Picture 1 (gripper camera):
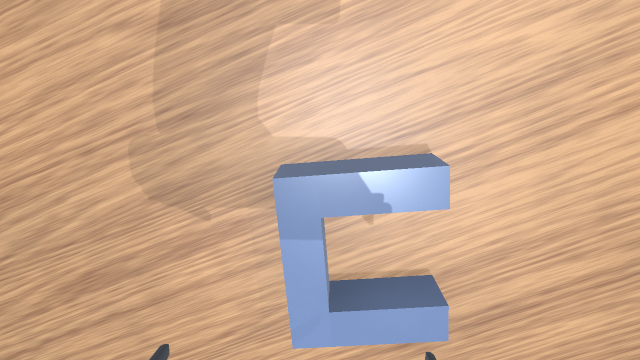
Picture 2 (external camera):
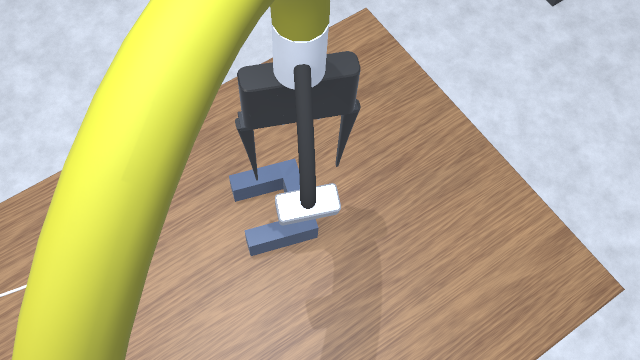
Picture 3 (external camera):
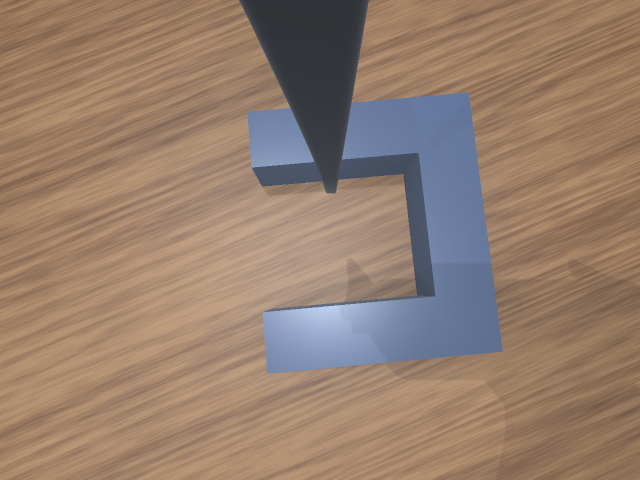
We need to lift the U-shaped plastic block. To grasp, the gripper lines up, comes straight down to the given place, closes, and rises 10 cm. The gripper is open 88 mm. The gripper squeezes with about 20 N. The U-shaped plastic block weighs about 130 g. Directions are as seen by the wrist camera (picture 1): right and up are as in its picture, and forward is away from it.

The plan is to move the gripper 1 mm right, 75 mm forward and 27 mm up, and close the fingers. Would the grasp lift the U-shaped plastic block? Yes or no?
Yes

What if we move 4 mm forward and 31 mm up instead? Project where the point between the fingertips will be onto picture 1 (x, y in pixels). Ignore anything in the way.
[296, 261]

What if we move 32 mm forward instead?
[301, 316]
